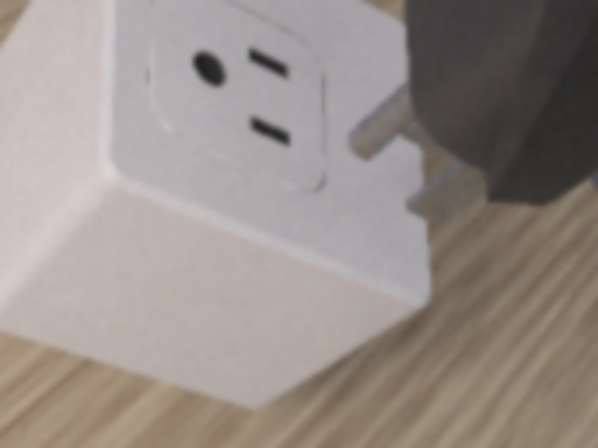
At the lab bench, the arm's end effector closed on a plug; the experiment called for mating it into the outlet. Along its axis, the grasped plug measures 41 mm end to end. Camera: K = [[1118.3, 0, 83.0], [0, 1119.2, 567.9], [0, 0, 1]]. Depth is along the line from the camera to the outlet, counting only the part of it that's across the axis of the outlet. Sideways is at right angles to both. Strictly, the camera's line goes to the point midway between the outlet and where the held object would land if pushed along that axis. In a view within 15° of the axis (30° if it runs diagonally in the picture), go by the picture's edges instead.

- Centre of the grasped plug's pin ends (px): x=390, y=164
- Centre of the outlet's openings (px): x=242, y=83
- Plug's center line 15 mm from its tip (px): x=474, y=94
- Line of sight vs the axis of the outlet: 54°
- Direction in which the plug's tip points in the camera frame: [-0.49, 0.30, 0.82]
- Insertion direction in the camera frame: [-0.48, 0.27, 0.83]
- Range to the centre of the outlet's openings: 18.3 cm
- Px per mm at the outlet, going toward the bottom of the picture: 6.9
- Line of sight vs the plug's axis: 58°
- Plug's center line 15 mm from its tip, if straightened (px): x=474, y=97
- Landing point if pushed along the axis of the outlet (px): x=318, y=221
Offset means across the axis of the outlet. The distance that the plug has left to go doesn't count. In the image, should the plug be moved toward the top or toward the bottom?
Top
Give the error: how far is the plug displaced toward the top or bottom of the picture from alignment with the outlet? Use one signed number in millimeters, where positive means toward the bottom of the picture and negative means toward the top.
+22.6 mm
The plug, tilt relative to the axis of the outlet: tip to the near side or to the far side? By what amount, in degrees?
2° to the near side
